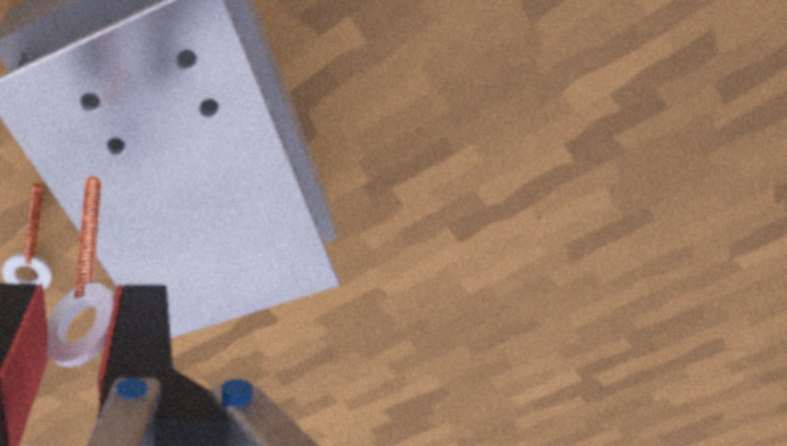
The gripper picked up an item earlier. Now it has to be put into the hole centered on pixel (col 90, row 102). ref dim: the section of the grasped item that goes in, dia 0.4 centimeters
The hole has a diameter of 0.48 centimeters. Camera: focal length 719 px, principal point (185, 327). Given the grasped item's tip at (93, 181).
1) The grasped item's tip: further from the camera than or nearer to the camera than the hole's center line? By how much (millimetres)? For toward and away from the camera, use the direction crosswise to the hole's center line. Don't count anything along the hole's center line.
further, 8.3 mm
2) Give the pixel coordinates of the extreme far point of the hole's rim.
(88, 111)
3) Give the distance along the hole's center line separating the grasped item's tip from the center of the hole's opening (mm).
20.1 mm
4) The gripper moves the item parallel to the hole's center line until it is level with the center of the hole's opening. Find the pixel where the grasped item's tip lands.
(102, 136)
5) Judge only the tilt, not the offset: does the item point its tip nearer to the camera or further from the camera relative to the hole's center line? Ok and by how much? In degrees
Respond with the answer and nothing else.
nearer, 10 degrees
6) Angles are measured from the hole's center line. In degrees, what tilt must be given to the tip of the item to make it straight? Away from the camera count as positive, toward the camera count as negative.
+10°
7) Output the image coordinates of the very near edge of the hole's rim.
(91, 93)
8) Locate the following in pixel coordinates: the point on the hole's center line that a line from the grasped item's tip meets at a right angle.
(79, 145)
